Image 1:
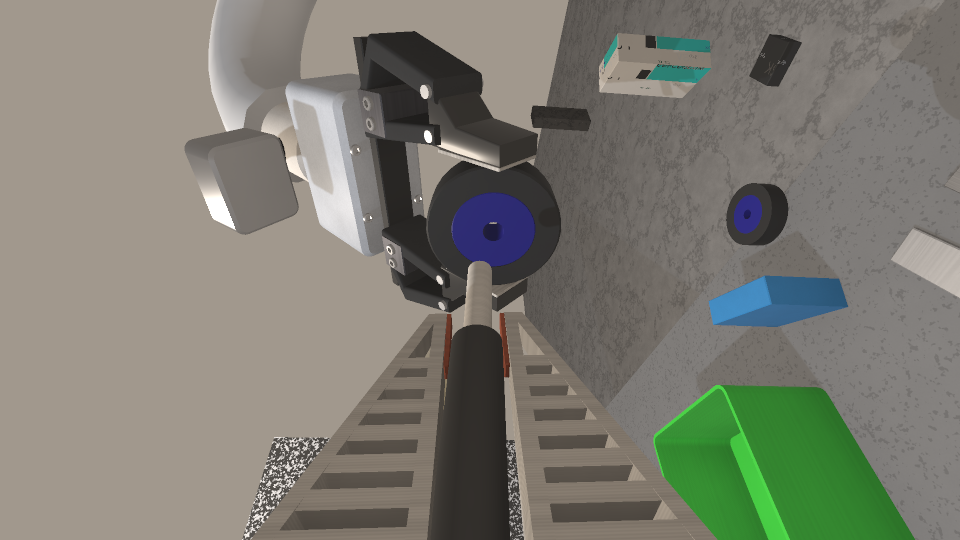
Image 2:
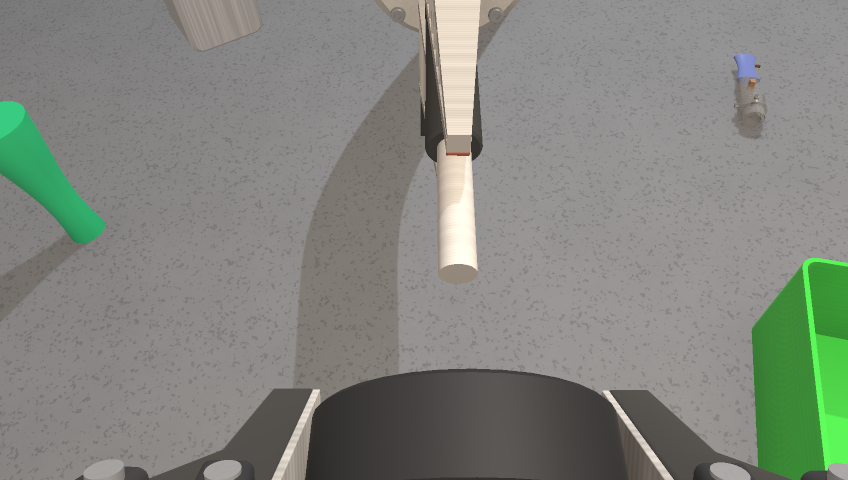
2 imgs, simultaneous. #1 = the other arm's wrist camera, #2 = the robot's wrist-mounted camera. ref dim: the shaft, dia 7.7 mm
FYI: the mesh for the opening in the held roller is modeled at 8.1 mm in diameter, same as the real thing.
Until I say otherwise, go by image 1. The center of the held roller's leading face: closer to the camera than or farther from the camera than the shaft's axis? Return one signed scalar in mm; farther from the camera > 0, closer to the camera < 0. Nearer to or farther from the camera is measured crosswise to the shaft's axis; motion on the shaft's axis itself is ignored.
0
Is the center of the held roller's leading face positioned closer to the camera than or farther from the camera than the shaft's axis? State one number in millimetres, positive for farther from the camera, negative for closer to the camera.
0
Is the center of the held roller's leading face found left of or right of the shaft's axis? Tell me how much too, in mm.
5 mm right
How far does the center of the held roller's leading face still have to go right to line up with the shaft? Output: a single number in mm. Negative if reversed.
-5
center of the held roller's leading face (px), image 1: (493, 231)
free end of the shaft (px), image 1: (479, 270)
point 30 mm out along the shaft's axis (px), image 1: (481, 227)
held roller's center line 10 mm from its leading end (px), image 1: (493, 219)
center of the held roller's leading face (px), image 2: (462, 421)
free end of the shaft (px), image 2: (457, 274)
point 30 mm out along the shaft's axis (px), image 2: (462, 433)
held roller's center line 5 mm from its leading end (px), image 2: (463, 451)
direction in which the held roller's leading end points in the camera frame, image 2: [0.01, -0.83, 0.55]
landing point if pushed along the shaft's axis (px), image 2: (458, 285)
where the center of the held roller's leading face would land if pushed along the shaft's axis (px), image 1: (493, 271)
